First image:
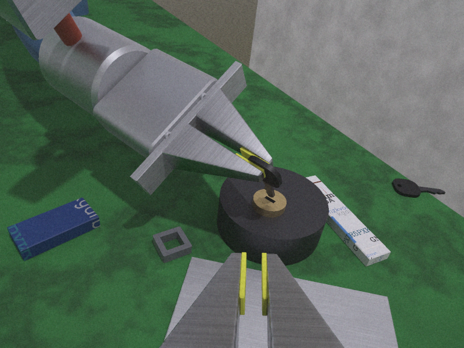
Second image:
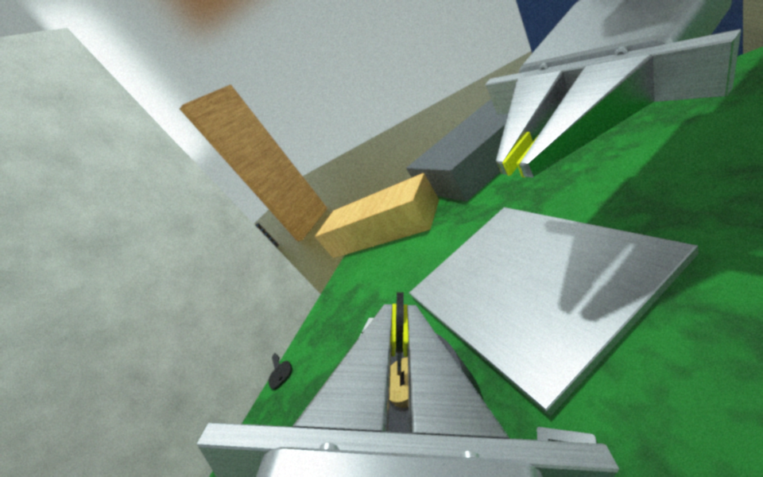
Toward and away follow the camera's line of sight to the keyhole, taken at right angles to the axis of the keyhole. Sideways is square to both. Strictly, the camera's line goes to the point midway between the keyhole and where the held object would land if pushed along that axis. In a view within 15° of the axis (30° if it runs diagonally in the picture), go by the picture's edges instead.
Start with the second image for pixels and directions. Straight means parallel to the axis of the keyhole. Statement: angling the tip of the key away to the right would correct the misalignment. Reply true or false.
true

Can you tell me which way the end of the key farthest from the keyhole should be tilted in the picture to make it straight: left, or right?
Left

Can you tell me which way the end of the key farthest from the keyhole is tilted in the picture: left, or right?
Right
